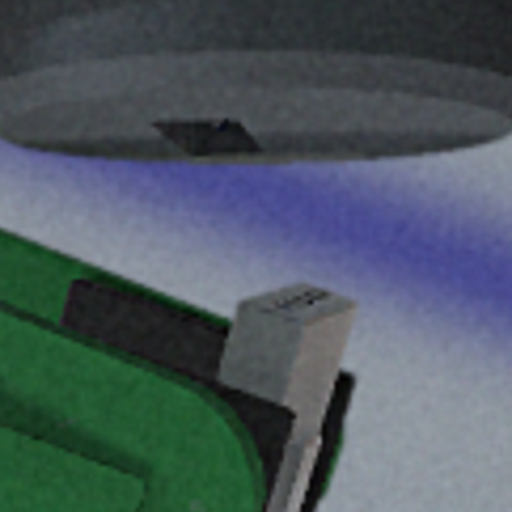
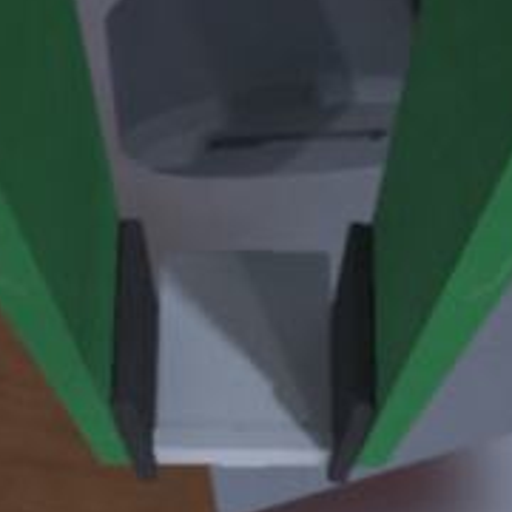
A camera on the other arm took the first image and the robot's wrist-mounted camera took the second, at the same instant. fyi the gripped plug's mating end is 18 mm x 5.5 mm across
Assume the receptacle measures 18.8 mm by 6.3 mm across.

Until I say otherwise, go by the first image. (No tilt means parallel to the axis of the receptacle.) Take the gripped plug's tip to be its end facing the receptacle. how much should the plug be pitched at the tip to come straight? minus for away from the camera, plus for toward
-13°
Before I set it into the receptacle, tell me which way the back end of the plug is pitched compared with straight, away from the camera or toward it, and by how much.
Away from the camera by 13°
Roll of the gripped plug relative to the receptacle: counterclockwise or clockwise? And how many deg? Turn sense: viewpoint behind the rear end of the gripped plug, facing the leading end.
counterclockwise, 9°
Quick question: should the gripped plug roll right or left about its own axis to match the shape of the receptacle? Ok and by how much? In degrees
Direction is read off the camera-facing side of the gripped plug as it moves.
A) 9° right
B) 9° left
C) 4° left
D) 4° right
A
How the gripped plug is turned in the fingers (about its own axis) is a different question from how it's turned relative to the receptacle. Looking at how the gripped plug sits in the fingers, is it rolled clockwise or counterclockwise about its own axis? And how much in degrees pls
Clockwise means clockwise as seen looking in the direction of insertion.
0°
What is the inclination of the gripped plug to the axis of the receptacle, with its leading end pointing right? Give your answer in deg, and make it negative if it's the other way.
+17
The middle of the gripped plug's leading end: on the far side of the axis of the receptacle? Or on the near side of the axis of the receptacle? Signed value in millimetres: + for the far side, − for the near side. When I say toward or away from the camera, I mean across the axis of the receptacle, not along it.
+5
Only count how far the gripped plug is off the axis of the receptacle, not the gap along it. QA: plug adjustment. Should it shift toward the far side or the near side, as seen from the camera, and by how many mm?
Near side, 5 mm
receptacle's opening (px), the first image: x=211, y=139
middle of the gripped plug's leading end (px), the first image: x=303, y=299
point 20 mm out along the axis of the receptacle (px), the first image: x=213, y=404
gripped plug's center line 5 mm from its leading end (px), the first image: x=285, y=360
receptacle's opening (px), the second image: x=297, y=138
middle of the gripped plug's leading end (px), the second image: x=245, y=260
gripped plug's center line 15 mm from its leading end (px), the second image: x=243, y=388
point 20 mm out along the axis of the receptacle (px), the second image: x=318, y=323
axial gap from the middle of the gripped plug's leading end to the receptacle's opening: 12 mm
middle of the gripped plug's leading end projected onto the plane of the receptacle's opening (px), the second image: x=232, y=154
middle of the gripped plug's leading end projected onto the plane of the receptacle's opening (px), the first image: x=302, y=147
